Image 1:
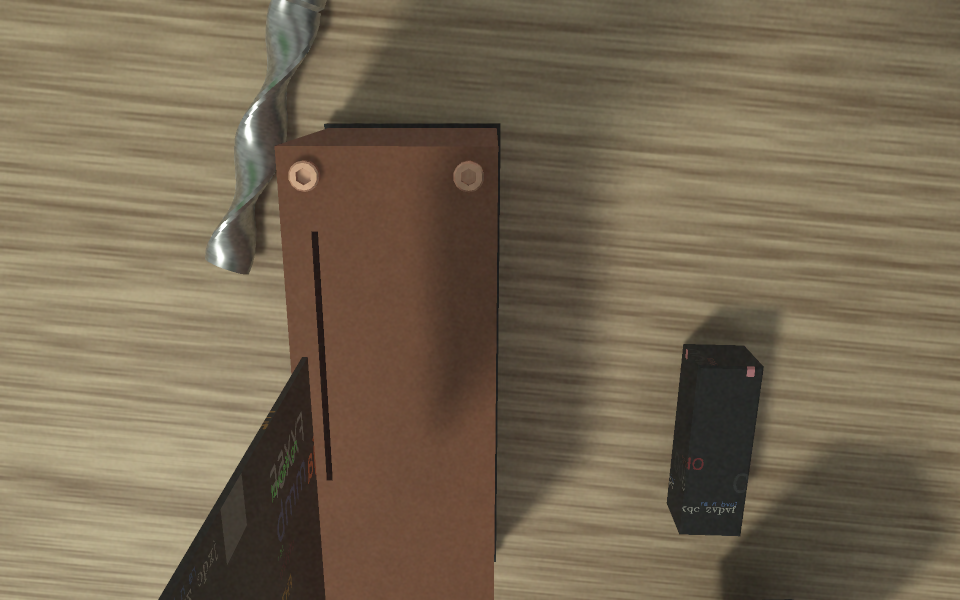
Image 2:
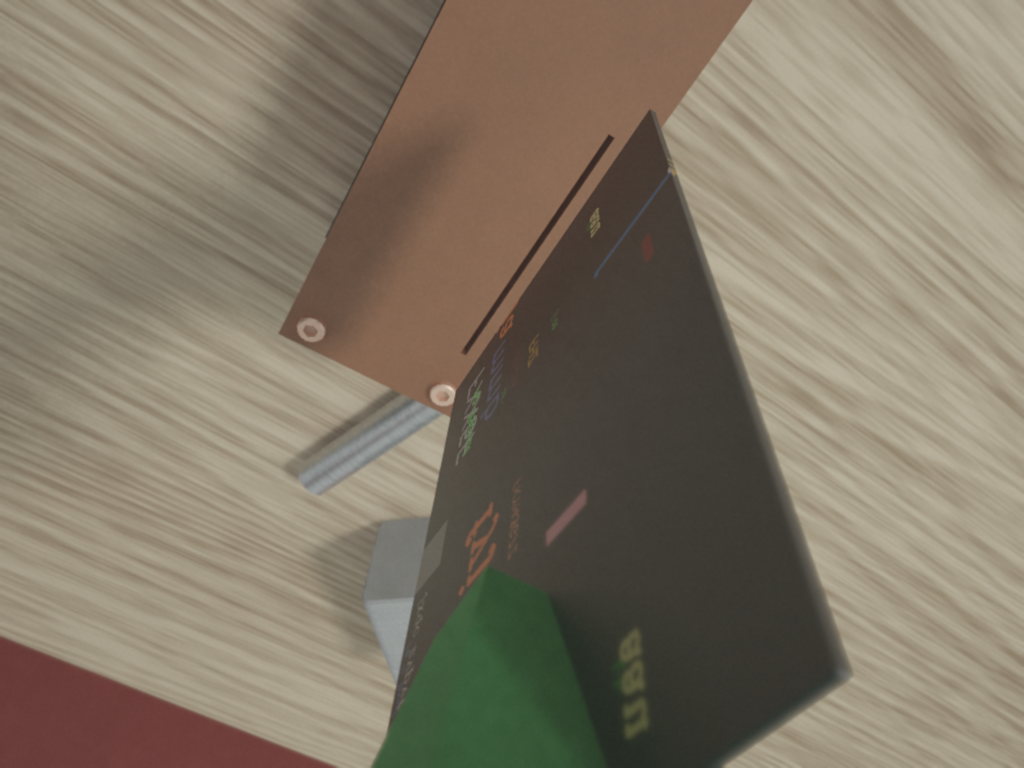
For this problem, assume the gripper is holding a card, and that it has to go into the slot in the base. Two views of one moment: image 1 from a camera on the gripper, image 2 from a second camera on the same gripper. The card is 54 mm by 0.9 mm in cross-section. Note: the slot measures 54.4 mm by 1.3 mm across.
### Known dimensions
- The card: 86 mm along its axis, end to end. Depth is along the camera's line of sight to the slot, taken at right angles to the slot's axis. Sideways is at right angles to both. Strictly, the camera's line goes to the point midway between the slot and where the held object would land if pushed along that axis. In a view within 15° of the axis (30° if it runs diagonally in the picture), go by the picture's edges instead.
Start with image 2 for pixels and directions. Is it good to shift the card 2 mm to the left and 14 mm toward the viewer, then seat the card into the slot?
No. That move goes the wrong way. Shift the card 2 mm to the left and 14 mm away from the viewer. Then slide it straight in.
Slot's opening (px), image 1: [322, 362]
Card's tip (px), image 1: [316, 507]
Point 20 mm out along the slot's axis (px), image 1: [298, 403]
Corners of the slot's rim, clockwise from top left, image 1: [311, 236], [318, 236], [332, 476], [326, 476]
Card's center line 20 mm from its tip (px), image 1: [289, 584]
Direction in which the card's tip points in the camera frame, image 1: [0.00, -0.29, 0.96]
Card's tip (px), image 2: [543, 267]
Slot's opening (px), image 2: [530, 255]
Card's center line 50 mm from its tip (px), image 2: [532, 493]
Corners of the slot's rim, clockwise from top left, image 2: [605, 138], [611, 142], [468, 352], [462, 349]
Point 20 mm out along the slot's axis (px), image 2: [529, 305]
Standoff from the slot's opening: 33 mm
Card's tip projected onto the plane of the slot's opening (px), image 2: [543, 186]
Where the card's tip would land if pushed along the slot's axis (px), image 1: [351, 420]
